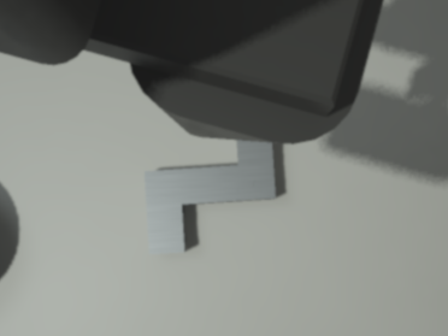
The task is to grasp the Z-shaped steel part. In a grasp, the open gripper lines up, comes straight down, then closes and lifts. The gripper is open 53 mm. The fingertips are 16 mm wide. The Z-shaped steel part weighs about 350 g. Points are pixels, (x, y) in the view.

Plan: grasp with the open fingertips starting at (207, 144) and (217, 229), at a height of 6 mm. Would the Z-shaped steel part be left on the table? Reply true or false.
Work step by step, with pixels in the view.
Way in: clear.
The fingers overlap it by 9 mm from their tips.
Width at the pads: 21 mm
Once gripped, the pads press on it head-on.
Weight: about 350 g
Center of mass: (210, 185), 1 mm horizontally from the middle of where it's gripped
The pads can hold that.
Answer: false
